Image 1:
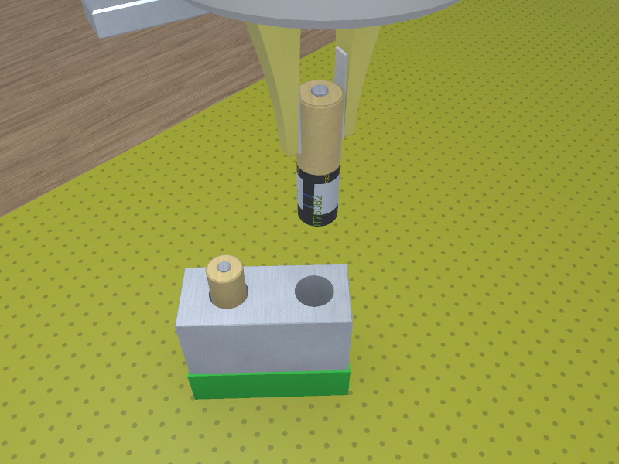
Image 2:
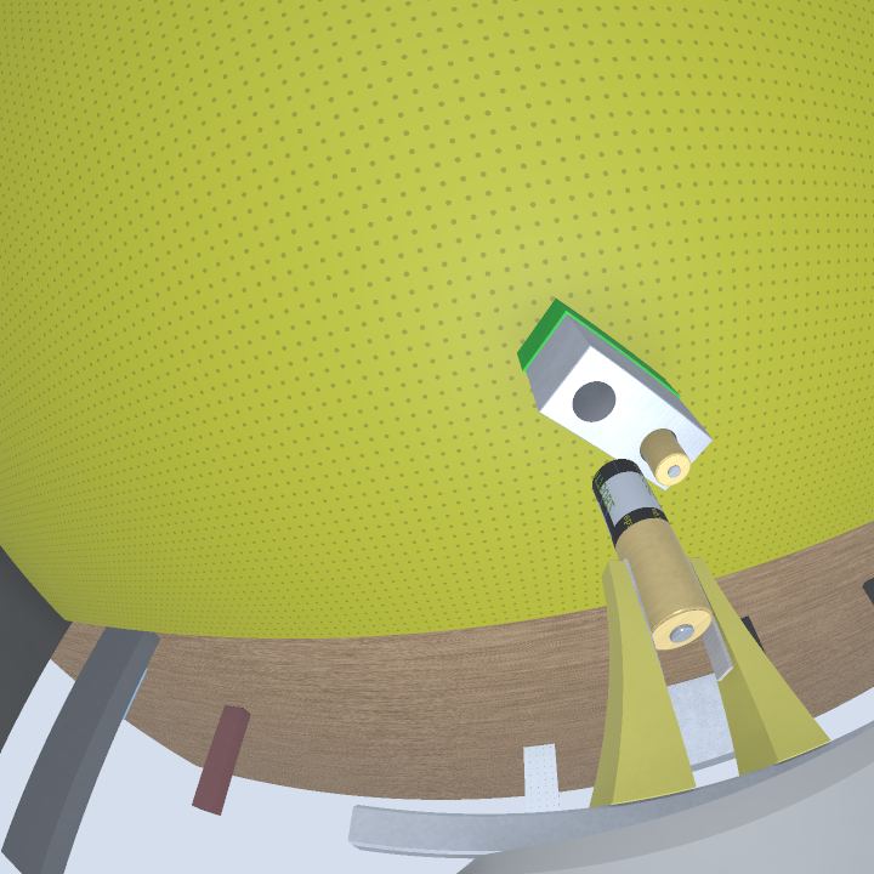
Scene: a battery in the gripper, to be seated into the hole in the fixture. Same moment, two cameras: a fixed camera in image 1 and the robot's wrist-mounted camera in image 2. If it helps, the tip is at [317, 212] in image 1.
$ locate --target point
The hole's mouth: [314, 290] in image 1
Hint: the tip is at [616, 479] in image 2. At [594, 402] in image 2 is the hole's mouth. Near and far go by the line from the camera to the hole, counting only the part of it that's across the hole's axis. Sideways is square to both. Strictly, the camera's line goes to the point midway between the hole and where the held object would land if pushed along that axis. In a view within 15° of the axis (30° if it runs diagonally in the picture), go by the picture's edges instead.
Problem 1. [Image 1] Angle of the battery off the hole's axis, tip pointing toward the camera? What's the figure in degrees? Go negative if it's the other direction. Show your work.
Tip at [317, 212]
50 mm back along its center line: [319, 92]
If it were straight, that would be at [319, 90]
The difference has a component of 2.3 px toward the camera
At about 1.9 px/mm, that's 2.3 / 1.9 = 1.2 mm
Its tail end leans asin(1.2 / 50) = 1° that way, so its tip points away from the camera
=> -1
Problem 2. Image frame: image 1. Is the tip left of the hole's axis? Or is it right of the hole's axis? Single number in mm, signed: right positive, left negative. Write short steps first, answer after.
Tip at [317, 212], hole at [314, 290]
Gap along the axis ≈ 40.1 mm
Pushed straight in, it lands at [316, 282]
Its miss has a component of 2.2 px right
Scale that way ≈ 2.45 px/mm
Offset = 2.2 / 2.45 = 0.9 mm
=> 0.9
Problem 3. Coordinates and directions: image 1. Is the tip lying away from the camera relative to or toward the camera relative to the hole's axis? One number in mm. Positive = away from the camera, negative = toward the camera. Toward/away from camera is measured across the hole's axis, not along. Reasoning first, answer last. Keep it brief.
Image 1: tip at [317, 212], hole at [314, 290]
Image 2: tip at [616, 479], hole at [594, 402]
Let g be the gap along the axis, d the offset away from image 1's camera, and s the offset to the right in image 1
s ≈ 0.9 mm
In image 1 it looks 27.7 mm out along the axis: 0.6 g + 0.8 d = 27.7
In image 2 it looks -4.4 mm across the axis (right is positive): -0.93 d - 0.38 s = -4.4
Solving: g = 40.3 mm, d = 4.4 mm
=> 4.4
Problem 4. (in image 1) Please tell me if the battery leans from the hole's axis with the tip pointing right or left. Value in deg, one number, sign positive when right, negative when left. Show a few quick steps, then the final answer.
Tip at [317, 212]
50 mm back along its center line: [319, 92]
If it were straight, that would be at [319, 90]
The difference has a component of 0.6 px right
At about 3.45 px/mm, that's 0.6 / 3.45 = 0.2 mm
Its tail end leans asin(0.2 / 50) = 0° that way
=> 0
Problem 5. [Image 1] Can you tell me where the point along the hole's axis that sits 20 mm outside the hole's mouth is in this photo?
[314, 258]
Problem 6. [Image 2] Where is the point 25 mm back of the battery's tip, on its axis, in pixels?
[645, 543]
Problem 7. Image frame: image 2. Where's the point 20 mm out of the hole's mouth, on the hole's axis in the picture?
[610, 432]
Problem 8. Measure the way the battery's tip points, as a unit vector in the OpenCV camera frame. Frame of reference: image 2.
[0.05, -0.51, 0.86]
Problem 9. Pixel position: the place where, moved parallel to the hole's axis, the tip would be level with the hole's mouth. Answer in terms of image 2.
[584, 410]
